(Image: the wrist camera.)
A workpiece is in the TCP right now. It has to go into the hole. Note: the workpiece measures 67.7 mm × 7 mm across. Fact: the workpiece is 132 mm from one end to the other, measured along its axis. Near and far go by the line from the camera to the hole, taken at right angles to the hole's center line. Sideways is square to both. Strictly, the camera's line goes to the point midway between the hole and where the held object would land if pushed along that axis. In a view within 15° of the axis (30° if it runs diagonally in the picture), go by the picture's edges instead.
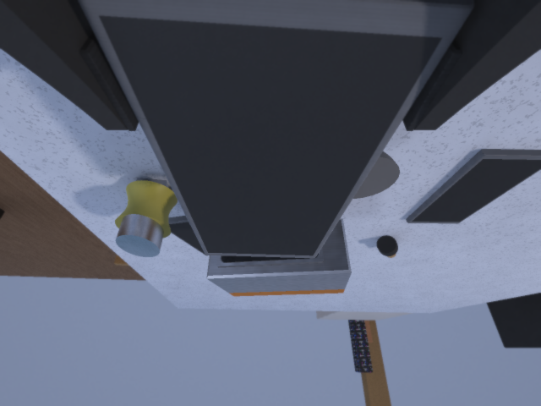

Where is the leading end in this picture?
(260, 251)
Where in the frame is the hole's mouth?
(268, 253)
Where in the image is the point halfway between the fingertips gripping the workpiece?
(271, 118)
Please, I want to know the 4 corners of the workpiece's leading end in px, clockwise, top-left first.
(205, 244), (315, 247), (316, 258), (204, 255)
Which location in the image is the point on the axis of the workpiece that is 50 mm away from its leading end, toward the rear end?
(263, 212)
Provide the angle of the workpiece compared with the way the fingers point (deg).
3°
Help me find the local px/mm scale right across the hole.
1.4
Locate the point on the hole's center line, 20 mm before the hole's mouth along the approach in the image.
(263, 243)
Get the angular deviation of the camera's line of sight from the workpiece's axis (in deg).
19°
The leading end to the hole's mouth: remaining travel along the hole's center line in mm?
28.9 mm
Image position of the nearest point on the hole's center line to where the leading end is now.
(260, 238)
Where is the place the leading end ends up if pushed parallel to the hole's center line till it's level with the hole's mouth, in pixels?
(268, 264)
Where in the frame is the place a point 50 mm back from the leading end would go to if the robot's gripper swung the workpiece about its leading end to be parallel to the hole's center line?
(239, 213)
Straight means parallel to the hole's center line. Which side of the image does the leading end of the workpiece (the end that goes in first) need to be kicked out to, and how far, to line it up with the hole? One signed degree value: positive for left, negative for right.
-11°
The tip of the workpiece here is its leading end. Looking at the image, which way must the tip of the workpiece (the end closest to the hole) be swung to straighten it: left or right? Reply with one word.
right
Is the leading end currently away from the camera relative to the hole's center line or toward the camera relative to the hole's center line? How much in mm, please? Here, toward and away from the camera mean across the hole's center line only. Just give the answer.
toward, 7.7 mm
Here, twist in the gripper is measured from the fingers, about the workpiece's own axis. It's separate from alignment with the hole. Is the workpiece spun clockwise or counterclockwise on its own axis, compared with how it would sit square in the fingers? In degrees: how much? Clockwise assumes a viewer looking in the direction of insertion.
clockwise, 1°
